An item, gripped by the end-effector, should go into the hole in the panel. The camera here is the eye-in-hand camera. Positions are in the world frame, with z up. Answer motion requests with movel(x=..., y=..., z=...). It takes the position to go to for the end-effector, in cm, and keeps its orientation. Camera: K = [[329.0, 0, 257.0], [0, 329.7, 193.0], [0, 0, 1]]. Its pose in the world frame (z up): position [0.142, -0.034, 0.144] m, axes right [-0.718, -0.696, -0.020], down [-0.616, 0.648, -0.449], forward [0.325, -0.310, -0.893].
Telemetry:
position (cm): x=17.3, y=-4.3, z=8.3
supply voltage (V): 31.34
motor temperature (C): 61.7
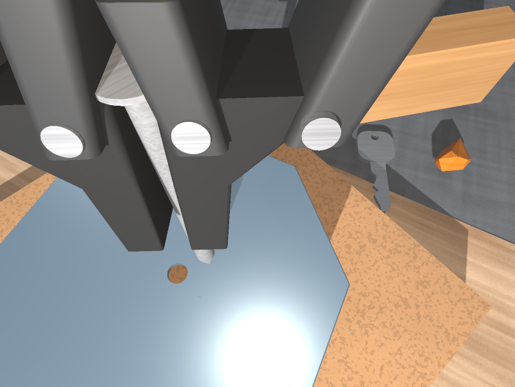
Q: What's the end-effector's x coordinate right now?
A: 17.3 cm
